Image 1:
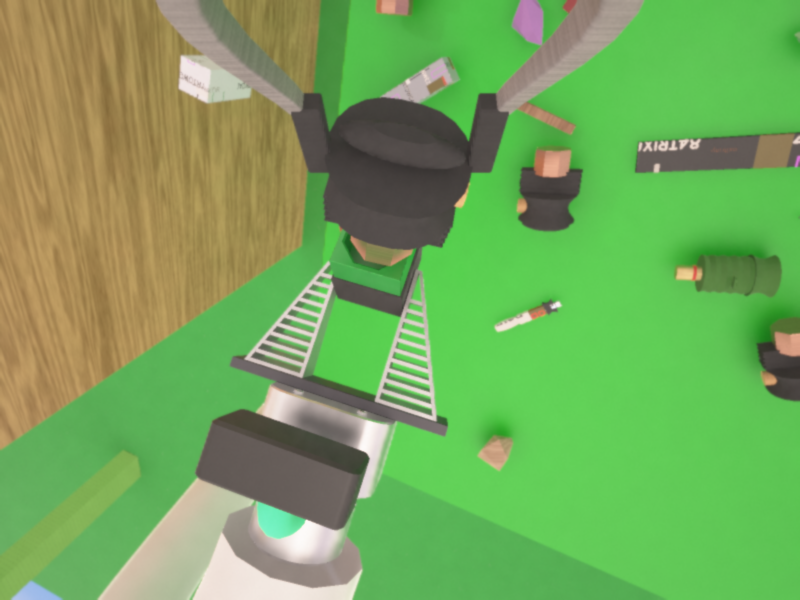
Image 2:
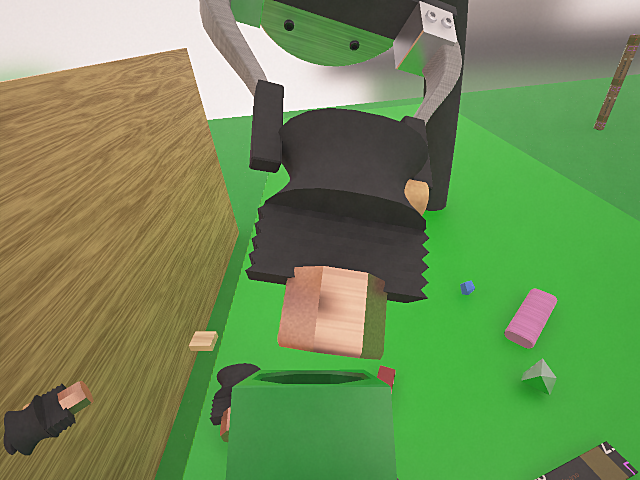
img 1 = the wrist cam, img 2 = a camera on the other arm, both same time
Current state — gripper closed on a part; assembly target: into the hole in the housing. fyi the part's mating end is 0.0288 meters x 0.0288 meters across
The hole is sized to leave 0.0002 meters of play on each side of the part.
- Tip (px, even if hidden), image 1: [383, 237]
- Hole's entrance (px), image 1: [376, 239]
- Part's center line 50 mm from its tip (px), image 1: [395, 176]
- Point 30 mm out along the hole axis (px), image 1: [372, 205]
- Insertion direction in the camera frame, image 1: [0.00, 0.36, 0.93]
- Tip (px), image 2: [327, 352]
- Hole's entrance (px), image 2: [311, 376]
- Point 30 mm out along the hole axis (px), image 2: [311, 270]
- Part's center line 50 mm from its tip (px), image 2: [345, 192]
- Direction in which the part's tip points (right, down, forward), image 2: [-0.13, 0.95, -0.30]
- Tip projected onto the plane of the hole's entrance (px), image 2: [327, 376]
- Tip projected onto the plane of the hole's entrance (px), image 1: [383, 243]
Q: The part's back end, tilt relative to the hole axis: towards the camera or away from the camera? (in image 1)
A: Towards
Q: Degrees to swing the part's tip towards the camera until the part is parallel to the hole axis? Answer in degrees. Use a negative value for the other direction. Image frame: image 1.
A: 3
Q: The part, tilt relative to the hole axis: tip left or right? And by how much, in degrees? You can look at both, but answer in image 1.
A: Left, 7°
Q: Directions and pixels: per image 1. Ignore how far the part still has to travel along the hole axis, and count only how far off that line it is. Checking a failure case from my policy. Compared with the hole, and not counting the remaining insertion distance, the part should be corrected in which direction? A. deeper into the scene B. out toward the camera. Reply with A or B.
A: A
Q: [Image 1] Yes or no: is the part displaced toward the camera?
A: Yes
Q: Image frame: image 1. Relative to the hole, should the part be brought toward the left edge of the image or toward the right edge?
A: It should be brought toward the left edge.
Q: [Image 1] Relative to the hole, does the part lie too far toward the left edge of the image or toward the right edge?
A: It lies too far toward the right edge.
